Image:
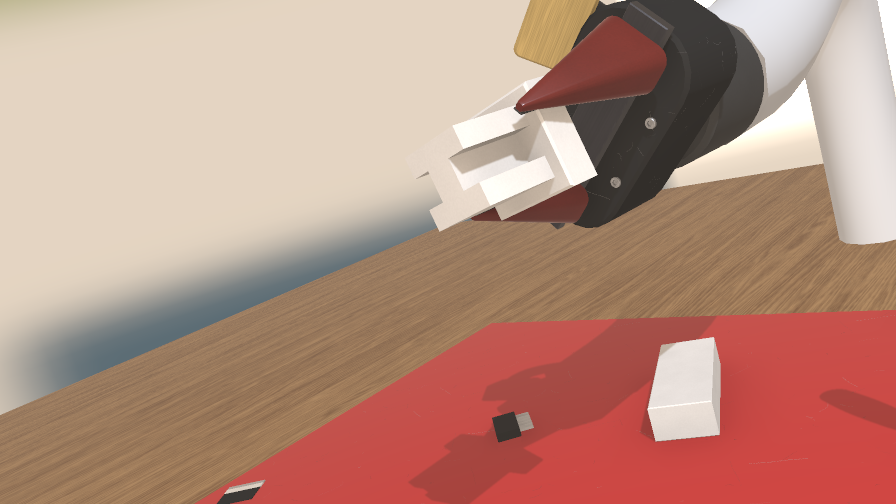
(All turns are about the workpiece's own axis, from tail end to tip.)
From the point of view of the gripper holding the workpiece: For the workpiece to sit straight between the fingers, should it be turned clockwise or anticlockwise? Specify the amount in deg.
30° clockwise

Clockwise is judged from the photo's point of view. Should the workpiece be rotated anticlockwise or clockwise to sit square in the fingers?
anticlockwise
